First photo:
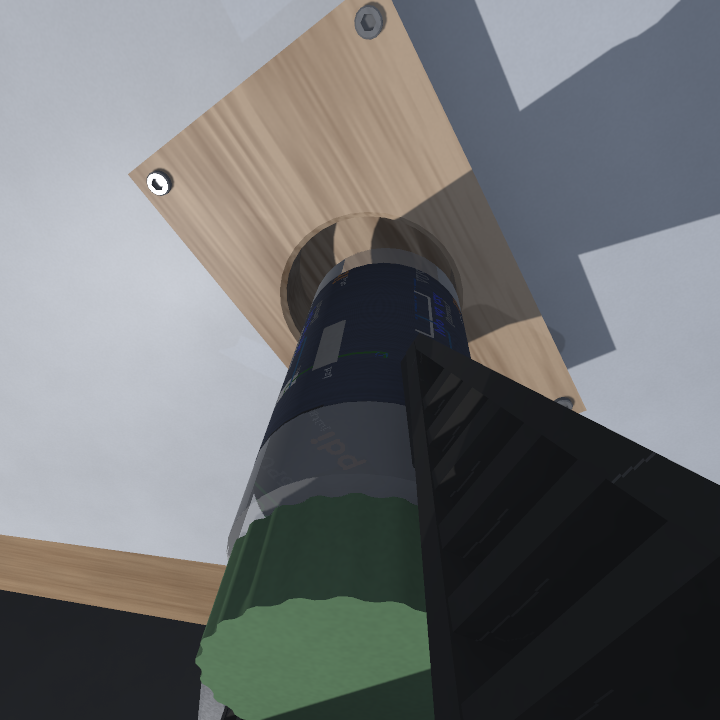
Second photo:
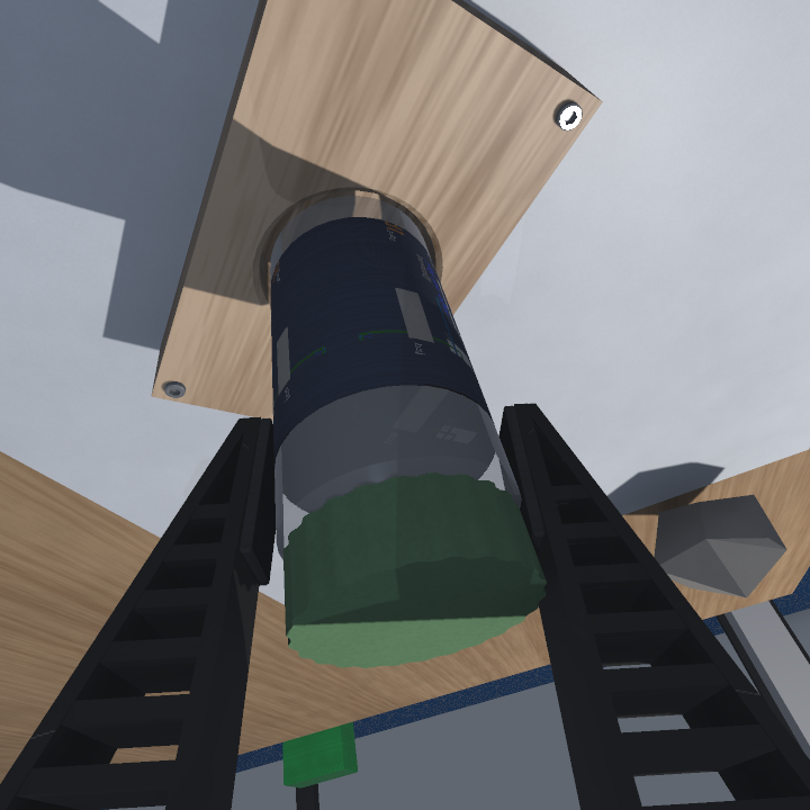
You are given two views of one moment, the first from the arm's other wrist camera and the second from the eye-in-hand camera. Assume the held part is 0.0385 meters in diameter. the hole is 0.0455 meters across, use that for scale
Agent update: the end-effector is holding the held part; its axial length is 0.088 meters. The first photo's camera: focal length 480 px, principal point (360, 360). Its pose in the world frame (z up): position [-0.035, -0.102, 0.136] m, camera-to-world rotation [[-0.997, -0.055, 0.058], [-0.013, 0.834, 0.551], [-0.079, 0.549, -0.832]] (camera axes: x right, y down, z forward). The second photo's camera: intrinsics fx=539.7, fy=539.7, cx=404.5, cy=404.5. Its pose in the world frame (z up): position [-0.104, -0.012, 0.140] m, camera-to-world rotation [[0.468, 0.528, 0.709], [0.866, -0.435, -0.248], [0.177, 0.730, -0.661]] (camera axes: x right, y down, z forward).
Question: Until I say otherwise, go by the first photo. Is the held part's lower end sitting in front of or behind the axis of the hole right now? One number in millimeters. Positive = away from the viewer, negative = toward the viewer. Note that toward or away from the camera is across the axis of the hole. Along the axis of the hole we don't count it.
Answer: 2.1
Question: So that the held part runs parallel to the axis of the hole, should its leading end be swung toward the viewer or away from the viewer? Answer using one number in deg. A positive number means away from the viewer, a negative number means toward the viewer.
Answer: 0
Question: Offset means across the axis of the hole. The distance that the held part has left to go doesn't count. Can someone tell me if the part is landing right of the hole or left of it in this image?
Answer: It's landing right of it.
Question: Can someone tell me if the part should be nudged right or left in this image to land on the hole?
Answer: It should be nudged left.
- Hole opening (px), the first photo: (370, 303)
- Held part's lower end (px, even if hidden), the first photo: (385, 315)
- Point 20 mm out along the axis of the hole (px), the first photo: (365, 342)
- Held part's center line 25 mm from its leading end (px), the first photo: (382, 368)
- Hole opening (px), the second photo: (350, 279)
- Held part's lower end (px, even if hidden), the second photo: (350, 266)
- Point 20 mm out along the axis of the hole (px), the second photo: (360, 328)
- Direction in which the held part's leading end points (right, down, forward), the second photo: [-0.18, -0.73, 0.66]
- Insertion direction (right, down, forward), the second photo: [-0.18, -0.73, 0.66]
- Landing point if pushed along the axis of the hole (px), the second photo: (349, 262)
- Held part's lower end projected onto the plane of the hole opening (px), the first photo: (386, 312)
